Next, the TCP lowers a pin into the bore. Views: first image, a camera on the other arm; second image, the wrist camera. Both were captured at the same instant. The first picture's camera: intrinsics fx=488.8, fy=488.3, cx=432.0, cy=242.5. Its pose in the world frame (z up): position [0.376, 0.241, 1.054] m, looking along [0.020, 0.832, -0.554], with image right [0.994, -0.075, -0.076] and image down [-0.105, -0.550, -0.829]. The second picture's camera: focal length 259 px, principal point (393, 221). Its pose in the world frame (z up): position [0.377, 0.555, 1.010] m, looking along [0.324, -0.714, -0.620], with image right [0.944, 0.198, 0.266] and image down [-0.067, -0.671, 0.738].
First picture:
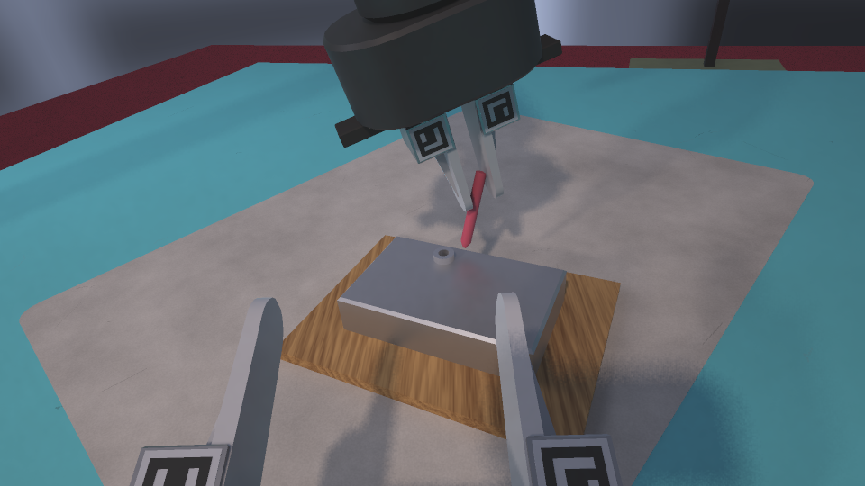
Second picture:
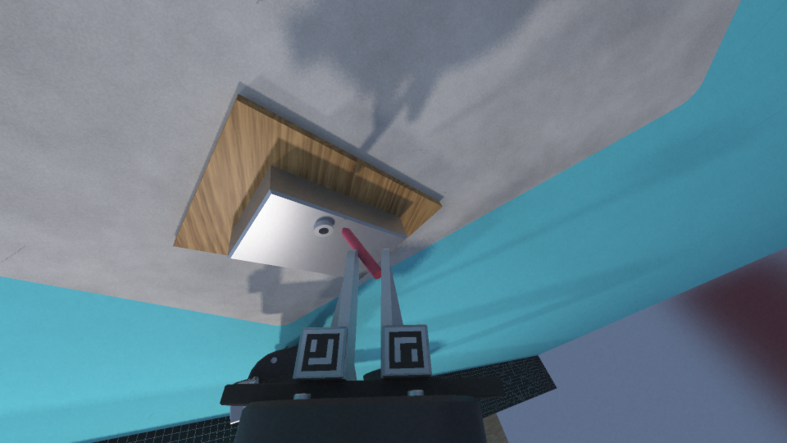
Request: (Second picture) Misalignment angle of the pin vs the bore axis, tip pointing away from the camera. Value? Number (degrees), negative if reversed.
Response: +11

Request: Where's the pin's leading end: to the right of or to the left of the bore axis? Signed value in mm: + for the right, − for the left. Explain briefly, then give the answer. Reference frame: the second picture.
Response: Tip at (343, 228), bore at (323, 231)
Gap along the axis ≈ 0.9 mm
Pushed straight in, it lands at (343, 227)
Its miss has a component of 19.8 px to the right
Scale that way ≈ 1.83 px/mm
Offset = 19.8 / 1.83 = 10.8 mm
Answer: +10.8

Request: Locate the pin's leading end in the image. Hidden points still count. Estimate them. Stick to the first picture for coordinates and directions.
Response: (464, 247)

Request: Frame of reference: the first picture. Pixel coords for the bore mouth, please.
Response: (443, 252)

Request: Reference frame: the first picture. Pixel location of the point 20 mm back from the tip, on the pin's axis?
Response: (472, 209)

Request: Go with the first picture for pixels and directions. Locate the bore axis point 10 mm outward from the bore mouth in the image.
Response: (442, 236)

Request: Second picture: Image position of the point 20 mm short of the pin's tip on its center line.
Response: (360, 250)

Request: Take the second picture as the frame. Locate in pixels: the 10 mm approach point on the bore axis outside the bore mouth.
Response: (325, 245)

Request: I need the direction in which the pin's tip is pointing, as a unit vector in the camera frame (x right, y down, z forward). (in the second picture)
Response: [-0.55, -0.53, 0.65]

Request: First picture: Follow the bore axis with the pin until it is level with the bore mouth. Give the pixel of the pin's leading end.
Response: (464, 248)
